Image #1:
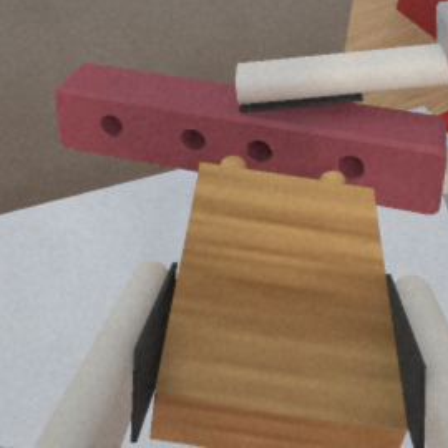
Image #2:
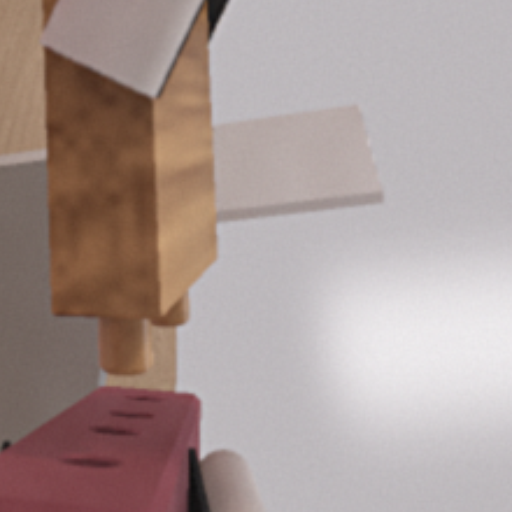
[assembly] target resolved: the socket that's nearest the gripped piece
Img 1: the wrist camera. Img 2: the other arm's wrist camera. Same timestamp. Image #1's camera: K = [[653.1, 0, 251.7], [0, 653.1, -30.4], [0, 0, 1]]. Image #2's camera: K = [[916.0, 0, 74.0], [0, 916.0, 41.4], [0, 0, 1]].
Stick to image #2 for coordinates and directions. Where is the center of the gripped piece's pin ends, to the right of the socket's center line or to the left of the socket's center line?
Right

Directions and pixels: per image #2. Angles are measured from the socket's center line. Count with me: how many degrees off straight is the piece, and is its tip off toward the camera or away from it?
11 degrees, away from the camera.

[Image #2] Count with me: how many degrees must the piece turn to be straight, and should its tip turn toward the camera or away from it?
11 degrees, toward the camera.

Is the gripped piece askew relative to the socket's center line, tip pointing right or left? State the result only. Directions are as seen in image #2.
Right

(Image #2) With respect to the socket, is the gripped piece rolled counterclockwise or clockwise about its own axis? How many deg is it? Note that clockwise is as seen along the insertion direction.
Clockwise, 8 degrees

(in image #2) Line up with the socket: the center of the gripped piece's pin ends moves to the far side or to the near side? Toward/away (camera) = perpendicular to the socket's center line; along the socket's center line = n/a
Near side

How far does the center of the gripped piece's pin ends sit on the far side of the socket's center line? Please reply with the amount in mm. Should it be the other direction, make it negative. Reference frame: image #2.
2.8

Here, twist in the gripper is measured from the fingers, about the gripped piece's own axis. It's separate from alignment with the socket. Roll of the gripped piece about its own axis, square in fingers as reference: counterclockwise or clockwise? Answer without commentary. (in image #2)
Clockwise
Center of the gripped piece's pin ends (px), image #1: (283, 171)
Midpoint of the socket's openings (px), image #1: (304, 159)
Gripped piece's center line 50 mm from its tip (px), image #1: (277, 363)
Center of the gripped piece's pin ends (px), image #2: (149, 344)
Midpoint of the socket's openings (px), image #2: (104, 444)
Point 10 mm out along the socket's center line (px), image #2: (108, 362)
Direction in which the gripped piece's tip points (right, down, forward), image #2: [0.03, 1.00, -0.08]
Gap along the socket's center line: 12.5 mm
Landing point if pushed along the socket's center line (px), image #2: (144, 444)
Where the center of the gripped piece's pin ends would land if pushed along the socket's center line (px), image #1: (293, 142)

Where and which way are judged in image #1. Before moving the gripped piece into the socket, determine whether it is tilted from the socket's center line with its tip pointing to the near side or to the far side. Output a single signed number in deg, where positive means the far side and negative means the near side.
-1

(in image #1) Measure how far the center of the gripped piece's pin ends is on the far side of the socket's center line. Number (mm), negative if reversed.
-4.1

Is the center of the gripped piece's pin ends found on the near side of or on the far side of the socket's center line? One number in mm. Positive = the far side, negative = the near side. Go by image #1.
-4.1
